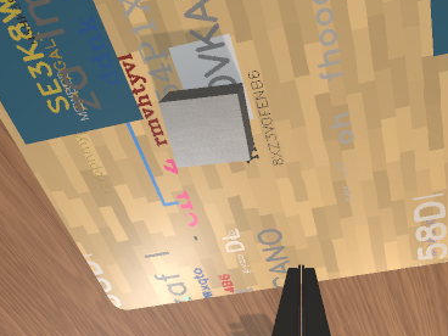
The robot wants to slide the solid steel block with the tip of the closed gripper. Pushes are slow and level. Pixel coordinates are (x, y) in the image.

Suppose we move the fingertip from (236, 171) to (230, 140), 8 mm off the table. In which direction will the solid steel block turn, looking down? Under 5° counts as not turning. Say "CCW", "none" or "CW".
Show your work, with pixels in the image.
In the image, it goes mostly up.
The center of mass is at (209, 125).
The push's line passes right of the center of mass.
Pushing up, right of the center of mass, turns it counterclockwise.
Answer: CCW
